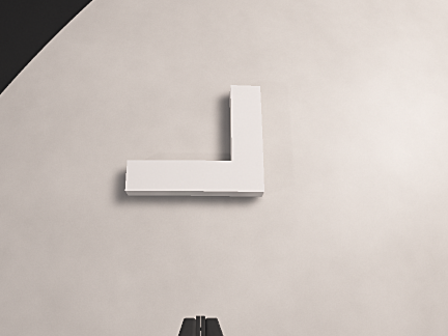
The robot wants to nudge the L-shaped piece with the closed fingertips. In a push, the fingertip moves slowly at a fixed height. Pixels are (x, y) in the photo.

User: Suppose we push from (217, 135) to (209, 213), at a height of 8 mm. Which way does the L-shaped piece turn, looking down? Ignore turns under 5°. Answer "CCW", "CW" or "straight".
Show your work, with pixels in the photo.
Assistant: In the photo, it goes mostly down.
The center of mass is at (215, 156).
The push's line passes through the center of mass.
Pushing down, through the center of mass, slides it with almost no turn.
Answer: straight
